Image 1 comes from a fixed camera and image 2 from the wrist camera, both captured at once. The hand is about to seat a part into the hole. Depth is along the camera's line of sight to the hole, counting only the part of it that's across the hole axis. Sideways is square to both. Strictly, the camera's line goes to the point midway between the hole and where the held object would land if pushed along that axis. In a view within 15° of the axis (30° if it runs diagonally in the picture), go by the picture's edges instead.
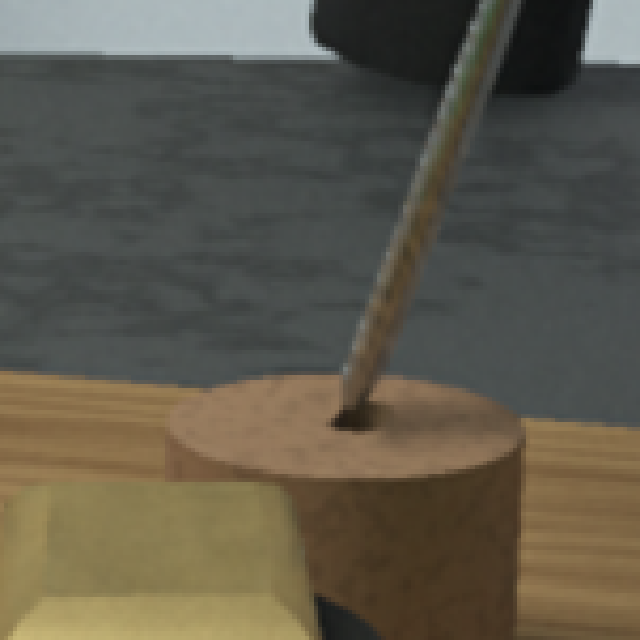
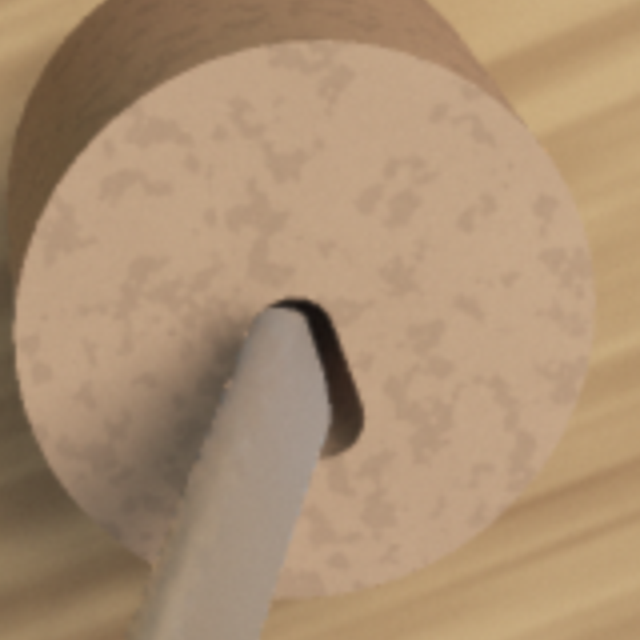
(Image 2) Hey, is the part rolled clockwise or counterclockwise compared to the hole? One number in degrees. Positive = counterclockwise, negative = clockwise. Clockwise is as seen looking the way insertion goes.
-2
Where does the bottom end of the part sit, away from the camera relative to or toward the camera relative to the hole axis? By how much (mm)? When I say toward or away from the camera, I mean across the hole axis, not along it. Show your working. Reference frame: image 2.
Image 2: leading end at (300,349), hole at (308,379)
Image 1: leading end at (353,401), hole at (361,416)
Let g be the gap along the axis, d the offset away from image 2's camera, and s the offset to the right in image 2
s ≈ 0.2 mm
In image 2 it looks -2.4 mm out along the axis: 0.36 g + 0.93 d = -2.4
In image 1 it looks 1.9 mm out along the axis: 0.96 g + 0.28 d + 0.07 s = 1.9
Solving: g = 3.1 mm, d = -3.8 mm
Answer: Toward, 3.8 mm
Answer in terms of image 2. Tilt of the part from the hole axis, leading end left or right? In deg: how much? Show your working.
Leading end at (300,349)
30 mm back along its center line: (226,550)
If it were straight, that would be at (352,500)
The difference has a component of 135.9 px left
At about 15.05 px/mm, that's 135.9 / 15.05 = 9.0 mm
Its rear end leans asin(9.0 / 30) = 17° that way, so its leading end points right
Answer: Right, 17°
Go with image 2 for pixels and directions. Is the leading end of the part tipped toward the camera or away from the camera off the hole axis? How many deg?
Toward, 2°
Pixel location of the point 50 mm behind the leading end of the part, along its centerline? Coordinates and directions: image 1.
(490,32)
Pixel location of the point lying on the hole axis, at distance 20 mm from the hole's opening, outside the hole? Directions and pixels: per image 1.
(367,262)
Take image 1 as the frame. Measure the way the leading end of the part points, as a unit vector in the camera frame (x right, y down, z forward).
[-0.35, 0.92, 0.18]
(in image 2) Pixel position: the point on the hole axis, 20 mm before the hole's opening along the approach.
(341,475)
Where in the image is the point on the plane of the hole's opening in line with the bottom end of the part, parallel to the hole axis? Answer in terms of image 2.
(295,335)
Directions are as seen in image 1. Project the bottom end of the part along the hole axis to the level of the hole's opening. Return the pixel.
(352,424)
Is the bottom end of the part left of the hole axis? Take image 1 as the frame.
Yes
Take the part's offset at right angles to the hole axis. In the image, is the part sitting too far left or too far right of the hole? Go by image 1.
Left
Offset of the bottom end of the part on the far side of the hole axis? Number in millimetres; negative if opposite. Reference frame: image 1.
-3.6
